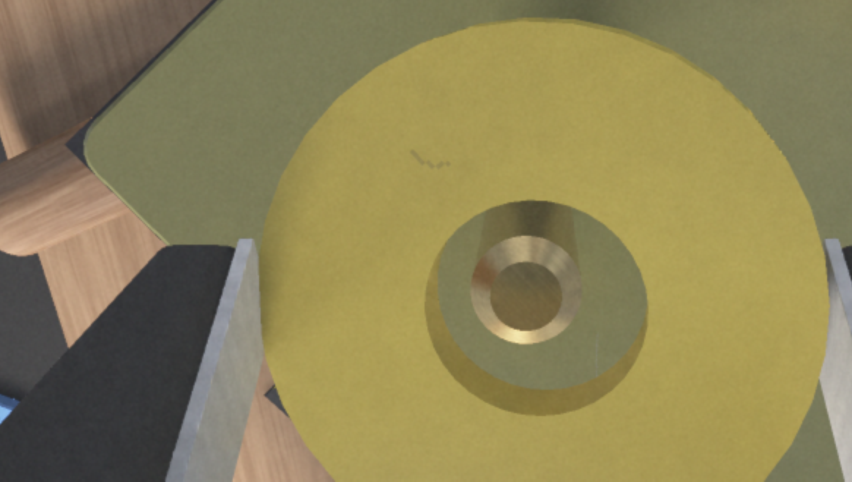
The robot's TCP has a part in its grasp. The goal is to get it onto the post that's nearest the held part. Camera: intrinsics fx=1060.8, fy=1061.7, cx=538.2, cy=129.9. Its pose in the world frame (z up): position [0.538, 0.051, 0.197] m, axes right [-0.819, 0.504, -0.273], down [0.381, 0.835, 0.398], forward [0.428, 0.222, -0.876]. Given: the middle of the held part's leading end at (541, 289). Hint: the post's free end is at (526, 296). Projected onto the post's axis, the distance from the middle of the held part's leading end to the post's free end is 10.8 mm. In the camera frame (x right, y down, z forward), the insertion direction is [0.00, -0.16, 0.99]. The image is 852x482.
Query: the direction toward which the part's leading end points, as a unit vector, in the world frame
[0.27, 0.13, -0.95]

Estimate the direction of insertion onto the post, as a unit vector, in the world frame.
[0.36, 0.09, -0.93]

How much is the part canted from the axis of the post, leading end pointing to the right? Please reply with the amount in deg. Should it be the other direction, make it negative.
6

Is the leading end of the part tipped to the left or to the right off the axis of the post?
Right

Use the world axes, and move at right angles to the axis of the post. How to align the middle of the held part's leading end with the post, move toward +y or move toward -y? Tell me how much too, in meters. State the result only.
+y, 0.0028 m

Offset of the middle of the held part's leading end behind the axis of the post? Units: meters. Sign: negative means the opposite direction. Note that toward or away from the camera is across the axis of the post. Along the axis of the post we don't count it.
-0.0042

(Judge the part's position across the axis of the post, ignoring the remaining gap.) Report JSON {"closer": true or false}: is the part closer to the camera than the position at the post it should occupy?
{"closer": true}

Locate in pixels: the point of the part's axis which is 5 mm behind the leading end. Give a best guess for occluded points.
(535, 308)

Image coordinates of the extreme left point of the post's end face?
(490, 296)

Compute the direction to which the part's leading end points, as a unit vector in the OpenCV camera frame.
[0.10, -0.17, 0.98]

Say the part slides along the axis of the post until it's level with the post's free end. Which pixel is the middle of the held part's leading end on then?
(541, 254)

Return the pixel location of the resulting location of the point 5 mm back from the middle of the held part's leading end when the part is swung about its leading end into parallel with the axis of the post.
(541, 308)

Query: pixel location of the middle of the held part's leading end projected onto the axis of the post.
(524, 335)
